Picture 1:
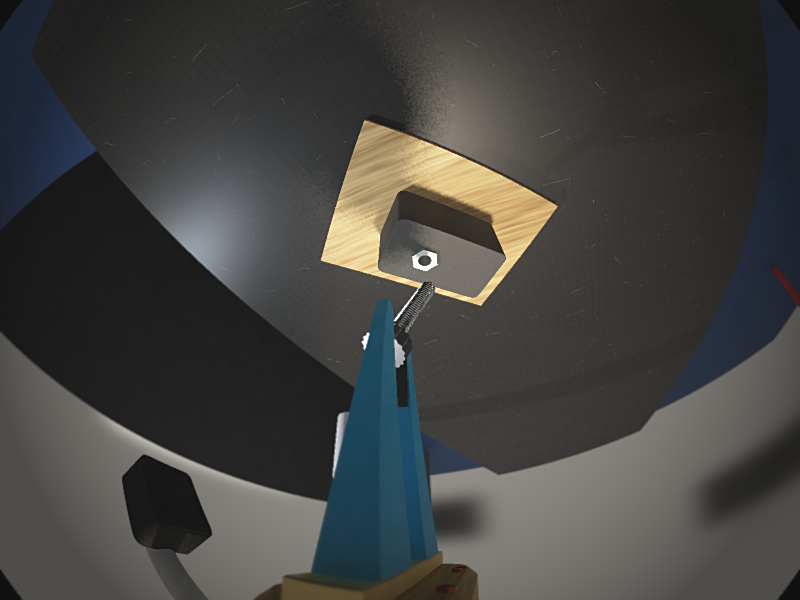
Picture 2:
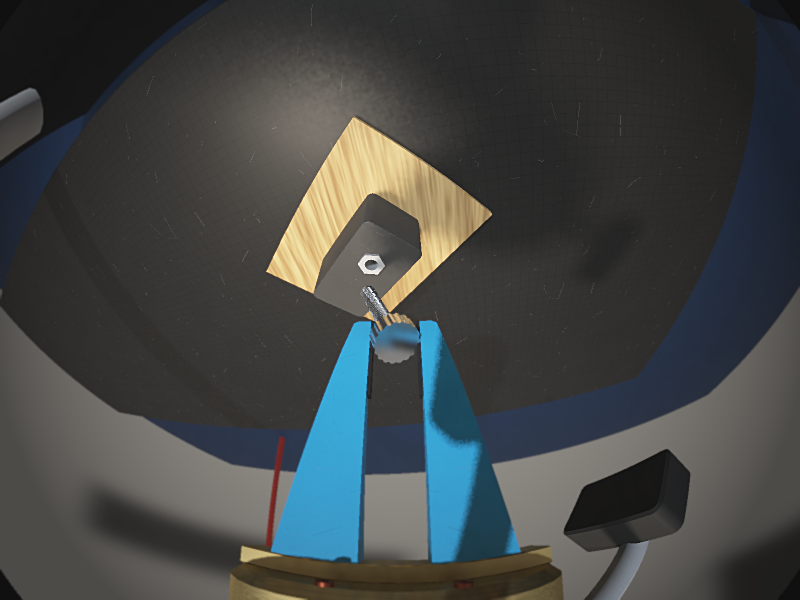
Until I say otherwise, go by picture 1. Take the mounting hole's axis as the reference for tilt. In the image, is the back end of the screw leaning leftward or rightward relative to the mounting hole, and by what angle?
Leftward, 23°
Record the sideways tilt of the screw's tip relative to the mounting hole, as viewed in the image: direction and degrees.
Right, 23°
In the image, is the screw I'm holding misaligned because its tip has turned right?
Yes
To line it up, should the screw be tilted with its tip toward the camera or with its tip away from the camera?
Tilt it 16° with its tip toward the camera.
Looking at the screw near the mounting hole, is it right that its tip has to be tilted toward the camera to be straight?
Yes
